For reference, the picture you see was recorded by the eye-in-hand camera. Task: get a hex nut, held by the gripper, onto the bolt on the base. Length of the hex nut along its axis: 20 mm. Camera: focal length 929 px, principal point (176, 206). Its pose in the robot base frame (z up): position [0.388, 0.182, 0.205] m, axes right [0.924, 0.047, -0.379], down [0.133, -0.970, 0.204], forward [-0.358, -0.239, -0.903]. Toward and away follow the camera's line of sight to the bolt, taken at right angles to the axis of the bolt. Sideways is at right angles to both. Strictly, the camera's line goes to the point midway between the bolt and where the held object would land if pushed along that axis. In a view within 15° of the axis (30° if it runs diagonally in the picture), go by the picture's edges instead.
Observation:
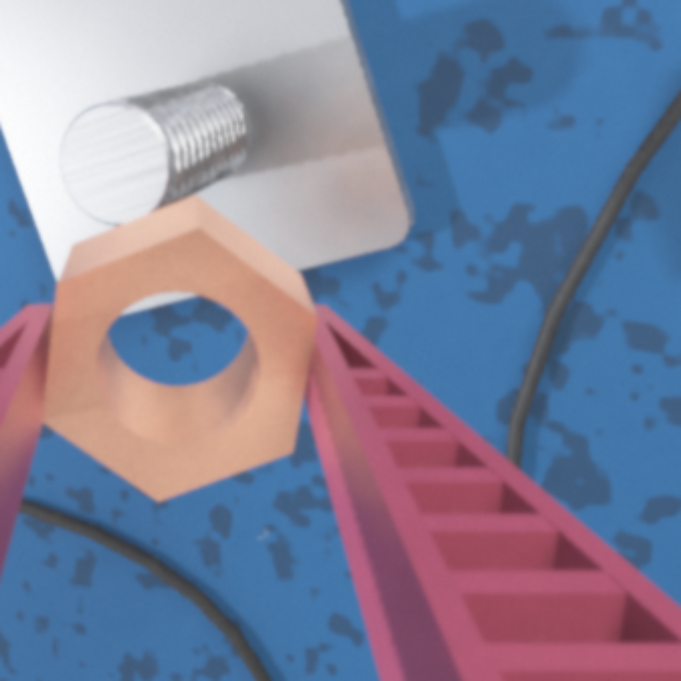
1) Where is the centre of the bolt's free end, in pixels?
(113, 165)

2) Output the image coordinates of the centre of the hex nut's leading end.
(177, 320)

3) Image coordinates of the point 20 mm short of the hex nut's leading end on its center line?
(177, 368)

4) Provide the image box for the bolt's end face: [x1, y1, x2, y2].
[60, 106, 167, 222]

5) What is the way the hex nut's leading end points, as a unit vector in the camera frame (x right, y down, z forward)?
[0.00, -0.24, 0.97]

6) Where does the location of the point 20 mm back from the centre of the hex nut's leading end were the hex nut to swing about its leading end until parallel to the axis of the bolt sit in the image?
(127, 361)

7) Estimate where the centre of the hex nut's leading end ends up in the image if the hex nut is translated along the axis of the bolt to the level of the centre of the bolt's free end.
(201, 300)

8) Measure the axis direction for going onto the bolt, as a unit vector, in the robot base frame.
[0.00, 0.00, -1.00]

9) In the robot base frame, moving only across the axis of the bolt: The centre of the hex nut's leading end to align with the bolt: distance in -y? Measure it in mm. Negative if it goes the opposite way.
-22.7

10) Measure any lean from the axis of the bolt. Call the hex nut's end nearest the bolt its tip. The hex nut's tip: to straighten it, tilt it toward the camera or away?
Toward, by 18.3°.

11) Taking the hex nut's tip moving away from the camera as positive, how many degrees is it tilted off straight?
18.3°

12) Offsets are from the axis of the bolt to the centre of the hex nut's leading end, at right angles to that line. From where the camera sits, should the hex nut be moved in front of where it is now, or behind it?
behind

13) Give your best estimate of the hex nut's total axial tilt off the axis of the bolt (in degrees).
22.3°
